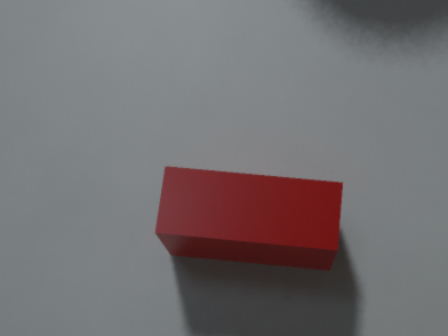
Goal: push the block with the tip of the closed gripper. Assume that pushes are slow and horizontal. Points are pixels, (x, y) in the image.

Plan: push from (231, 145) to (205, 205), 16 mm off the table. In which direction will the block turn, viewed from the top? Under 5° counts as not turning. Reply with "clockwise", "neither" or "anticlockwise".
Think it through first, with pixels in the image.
In the image, it goes mostly down.
The center of mass is at (251, 220).
The push's line passes left of the center of mass.
Pushing down, left of the center of mass, turns it counterclockwise.
Answer: anticlockwise
